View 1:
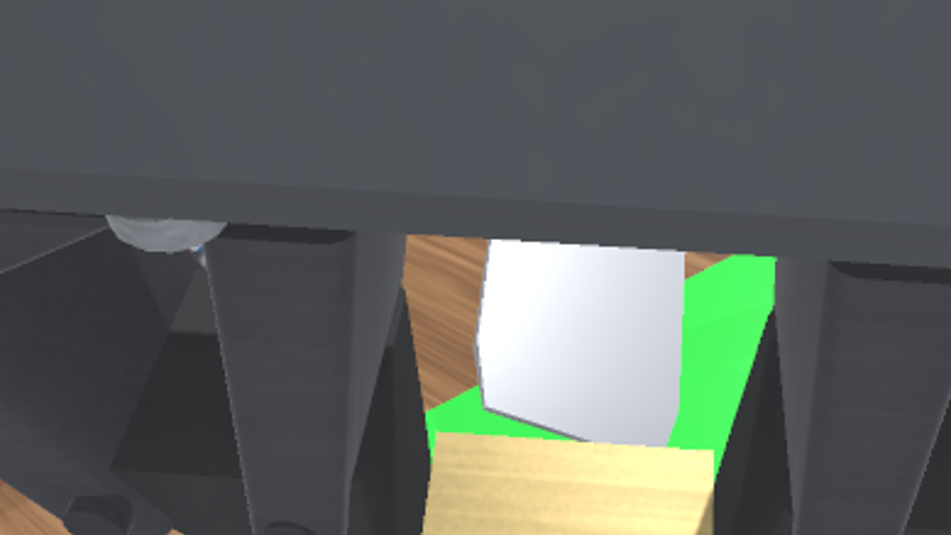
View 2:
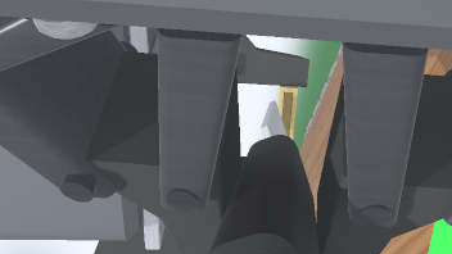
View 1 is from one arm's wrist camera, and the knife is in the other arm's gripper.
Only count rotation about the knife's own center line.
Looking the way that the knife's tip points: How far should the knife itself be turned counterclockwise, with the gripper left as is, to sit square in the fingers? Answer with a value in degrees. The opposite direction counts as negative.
-23

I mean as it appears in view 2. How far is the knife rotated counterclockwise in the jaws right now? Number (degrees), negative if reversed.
+23

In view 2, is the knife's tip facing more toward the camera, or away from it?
Away
